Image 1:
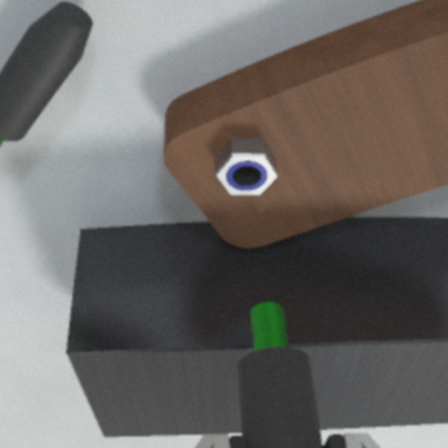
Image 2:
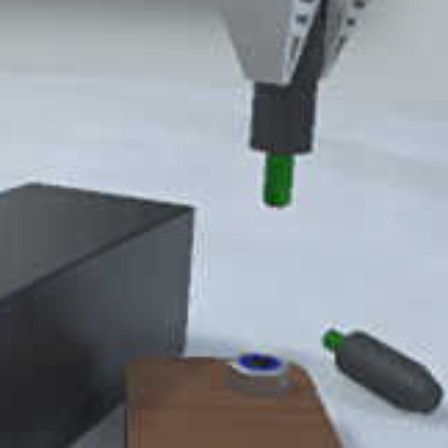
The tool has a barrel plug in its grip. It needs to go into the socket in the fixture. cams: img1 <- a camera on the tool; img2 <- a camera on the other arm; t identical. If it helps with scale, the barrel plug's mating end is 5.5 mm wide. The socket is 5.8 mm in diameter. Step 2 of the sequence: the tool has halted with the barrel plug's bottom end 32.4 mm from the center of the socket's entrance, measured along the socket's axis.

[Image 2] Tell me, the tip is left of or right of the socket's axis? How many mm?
0 mm

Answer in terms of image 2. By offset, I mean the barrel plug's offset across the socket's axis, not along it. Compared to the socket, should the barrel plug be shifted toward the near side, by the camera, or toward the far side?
Toward the far side, 1 mm.

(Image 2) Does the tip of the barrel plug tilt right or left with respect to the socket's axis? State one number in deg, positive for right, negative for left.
1.6
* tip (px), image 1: (266, 307)
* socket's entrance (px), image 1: (246, 176)
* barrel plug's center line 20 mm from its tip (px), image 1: (279, 418)
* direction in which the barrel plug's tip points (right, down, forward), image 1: [-0.04, -0.87, 0.48]
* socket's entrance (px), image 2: (259, 362)
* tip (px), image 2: (276, 205)
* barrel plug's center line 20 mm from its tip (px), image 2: (284, 101)
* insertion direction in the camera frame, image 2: [-0.11, 0.94, 0.33]
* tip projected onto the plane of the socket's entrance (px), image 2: (261, 365)
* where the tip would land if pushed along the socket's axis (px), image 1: (253, 173)

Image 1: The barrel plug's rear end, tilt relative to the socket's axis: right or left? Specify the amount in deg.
right, 1.9°
